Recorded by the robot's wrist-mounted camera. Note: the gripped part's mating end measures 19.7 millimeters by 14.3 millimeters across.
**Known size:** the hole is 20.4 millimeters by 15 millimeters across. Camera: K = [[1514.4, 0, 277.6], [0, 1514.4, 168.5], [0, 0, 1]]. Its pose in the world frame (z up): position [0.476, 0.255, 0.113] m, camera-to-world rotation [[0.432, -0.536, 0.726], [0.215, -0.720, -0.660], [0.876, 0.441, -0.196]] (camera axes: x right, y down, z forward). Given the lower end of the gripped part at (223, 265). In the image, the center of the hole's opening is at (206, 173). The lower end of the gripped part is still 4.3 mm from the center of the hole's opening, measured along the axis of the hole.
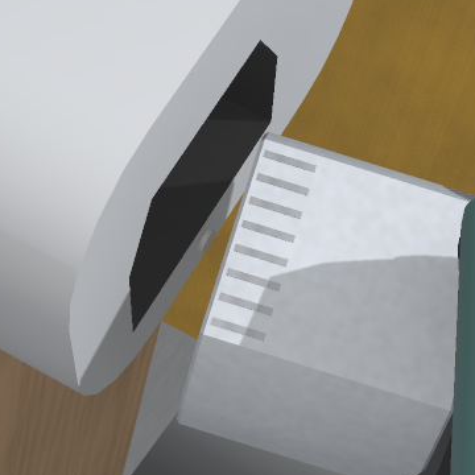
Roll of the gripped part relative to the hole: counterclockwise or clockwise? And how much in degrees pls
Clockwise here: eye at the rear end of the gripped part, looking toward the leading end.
7° counterclockwise
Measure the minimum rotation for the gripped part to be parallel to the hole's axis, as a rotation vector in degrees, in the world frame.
[0, -15, 0]
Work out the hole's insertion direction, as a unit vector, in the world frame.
[0.00, 0.00, -1.00]
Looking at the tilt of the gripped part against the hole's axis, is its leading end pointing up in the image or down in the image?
Down
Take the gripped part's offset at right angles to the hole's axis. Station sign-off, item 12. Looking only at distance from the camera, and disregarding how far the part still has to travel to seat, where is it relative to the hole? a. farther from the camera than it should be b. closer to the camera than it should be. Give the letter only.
b
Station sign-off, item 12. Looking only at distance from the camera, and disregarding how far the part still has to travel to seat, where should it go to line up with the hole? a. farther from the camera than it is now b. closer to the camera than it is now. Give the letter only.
a
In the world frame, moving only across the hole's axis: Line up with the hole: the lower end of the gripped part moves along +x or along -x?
+x
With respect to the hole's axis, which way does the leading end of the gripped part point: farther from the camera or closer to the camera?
Closer
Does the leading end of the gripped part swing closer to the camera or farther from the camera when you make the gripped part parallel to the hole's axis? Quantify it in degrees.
11° farther
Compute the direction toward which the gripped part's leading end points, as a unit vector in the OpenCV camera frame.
[-0.96, -0.30, 0.00]
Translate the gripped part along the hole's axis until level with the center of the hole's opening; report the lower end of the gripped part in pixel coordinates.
(169, 237)
